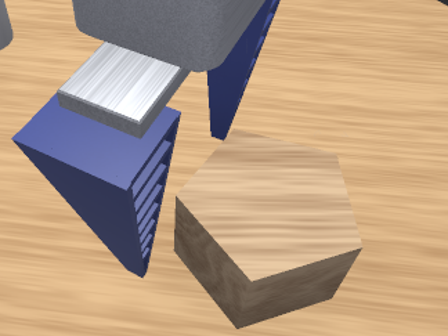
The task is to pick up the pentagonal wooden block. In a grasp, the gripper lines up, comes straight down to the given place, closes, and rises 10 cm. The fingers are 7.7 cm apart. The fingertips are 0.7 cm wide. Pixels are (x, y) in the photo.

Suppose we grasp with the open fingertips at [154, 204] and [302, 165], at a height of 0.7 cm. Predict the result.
It slips out as the fingers close.
